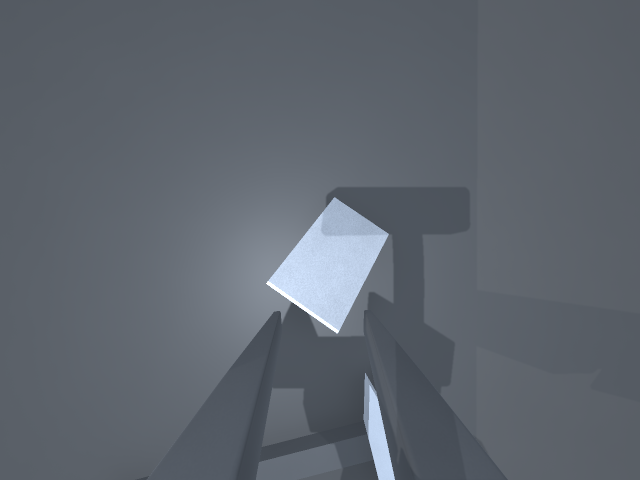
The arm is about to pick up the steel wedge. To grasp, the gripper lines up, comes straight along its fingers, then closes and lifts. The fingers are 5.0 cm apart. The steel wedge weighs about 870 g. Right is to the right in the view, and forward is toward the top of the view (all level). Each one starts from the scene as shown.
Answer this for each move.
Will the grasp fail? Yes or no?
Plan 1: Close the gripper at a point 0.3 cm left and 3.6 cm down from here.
Yes
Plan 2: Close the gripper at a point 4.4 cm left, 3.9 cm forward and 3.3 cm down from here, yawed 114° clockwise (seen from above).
Yes
